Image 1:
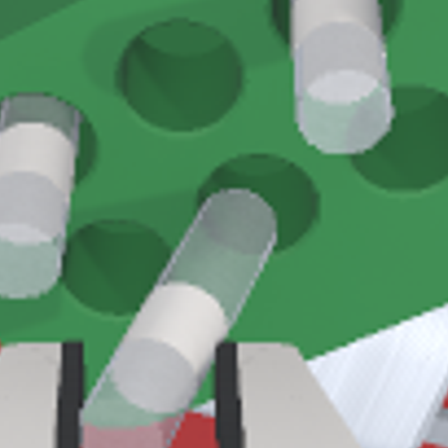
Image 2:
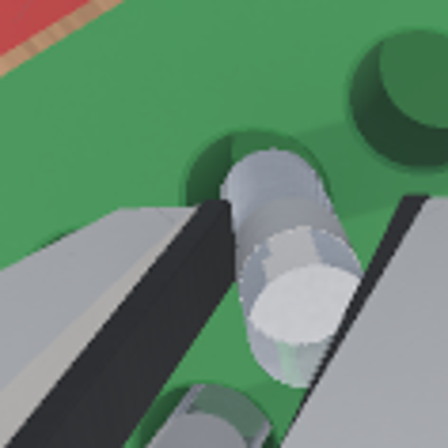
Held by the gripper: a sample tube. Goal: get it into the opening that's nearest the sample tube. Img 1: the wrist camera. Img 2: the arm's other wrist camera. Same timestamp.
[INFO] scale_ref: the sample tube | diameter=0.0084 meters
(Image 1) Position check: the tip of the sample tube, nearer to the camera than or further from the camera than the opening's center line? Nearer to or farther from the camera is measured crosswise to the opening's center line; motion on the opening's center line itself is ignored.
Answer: further

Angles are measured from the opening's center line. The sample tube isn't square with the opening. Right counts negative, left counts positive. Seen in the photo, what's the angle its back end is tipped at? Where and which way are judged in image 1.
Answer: 17°

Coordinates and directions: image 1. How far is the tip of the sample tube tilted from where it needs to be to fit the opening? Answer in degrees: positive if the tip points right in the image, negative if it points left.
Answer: +17°
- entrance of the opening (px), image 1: x=258, y=209
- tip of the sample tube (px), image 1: x=241, y=220
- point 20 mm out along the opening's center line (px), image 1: x=259, y=320
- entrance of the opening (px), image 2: x=255, y=199
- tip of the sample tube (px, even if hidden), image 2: x=271, y=194
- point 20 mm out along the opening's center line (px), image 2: x=193, y=268
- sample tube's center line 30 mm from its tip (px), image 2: x=304, y=293
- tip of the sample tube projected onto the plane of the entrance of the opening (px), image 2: x=274, y=191
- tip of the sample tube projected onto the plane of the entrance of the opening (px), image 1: x=241, y=214
